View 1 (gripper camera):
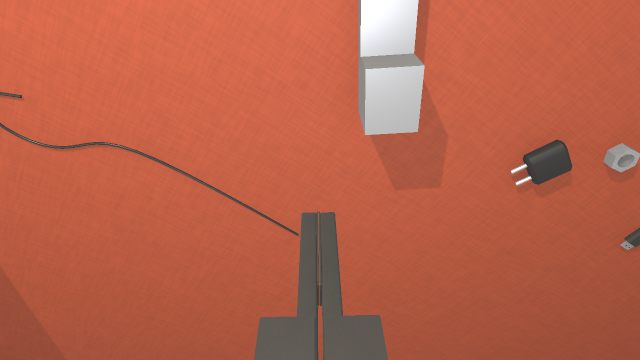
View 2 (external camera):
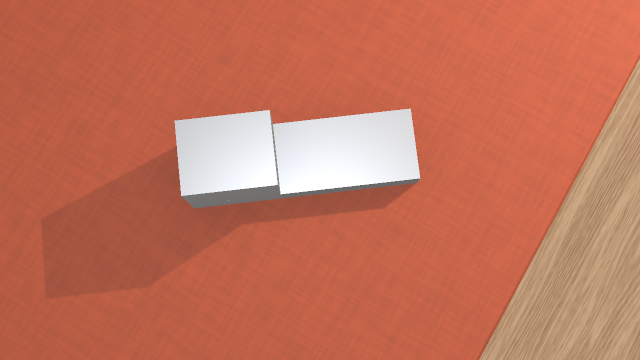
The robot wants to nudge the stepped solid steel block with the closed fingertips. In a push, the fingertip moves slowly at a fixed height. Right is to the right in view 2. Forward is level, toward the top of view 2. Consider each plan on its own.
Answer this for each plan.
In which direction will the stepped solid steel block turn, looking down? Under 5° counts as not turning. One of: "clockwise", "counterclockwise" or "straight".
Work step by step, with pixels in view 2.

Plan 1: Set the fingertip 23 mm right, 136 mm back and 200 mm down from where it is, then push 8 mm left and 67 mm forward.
Center of mass: (270, 158)
Path: (281, 270) to (270, 165)
The line of the push goes through the center of mass.
That leaves almost no lever to turn it.
Answer: straight

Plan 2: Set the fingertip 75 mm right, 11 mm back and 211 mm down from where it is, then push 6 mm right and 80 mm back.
Center of mass: (270, 158)
Path: (361, 83) to (372, 201)
Looking along the push, its line passes 64 mm left of the center of mass.
Pushing on the left turns it clockwise.
Answer: clockwise

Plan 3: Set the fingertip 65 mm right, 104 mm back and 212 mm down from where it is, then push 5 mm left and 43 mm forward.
Center of mass: (270, 158)
Path: (347, 221) to (339, 157)
Looking along the push, its line passes 45 mm right of the center of mass.
Pushing on the right turns it counterclockwise.
Answer: counterclockwise

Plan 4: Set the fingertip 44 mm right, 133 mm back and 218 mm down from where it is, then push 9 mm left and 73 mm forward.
Center of mass: (270, 158)
Path: (314, 268) to (301, 158)
Looking along the push, its line passes 21 mm right of the center of mass.
Pushing on the right turns it counterclockwise.
Answer: counterclockwise

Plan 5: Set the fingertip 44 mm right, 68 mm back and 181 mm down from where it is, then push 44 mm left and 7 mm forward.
Center of mass: (270, 158)
Path: (315, 158) to (244, 147)
The line of the push goes through the center of mass.
That leaves almost no lever to turn it.
Answer: straight

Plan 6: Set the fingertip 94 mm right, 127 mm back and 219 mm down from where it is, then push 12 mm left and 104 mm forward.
Center of mass: (270, 158)
Path: (391, 258) to (371, 104)
Looking along the push, its line passes 71 mm right of the center of mass.
Pushing on the right turns it counterclockwise.
Answer: counterclockwise

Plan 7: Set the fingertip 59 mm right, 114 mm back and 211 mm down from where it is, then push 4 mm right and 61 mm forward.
Center of mass: (270, 158)
Path: (338, 237) to (345, 145)
Looking along the push, its line passes 48 mm right of the center of mass.
Pushing on the right turns it counterclockwise.
Answer: counterclockwise

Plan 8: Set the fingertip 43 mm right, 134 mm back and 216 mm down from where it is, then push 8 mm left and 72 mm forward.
Center of mass: (270, 158)
Path: (314, 268) to (302, 160)
Looking along the push, its line passes 21 mm right of the center of mass.
Pushing on the right turns it counterclockwise.
Answer: counterclockwise
